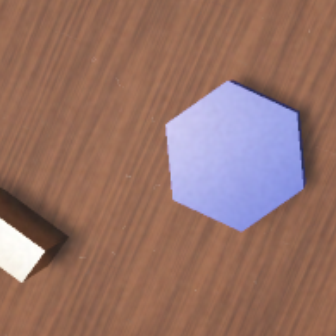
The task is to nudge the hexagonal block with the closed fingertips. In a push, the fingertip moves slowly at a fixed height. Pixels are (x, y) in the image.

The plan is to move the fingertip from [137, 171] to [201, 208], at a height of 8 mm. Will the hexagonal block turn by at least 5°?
Yes
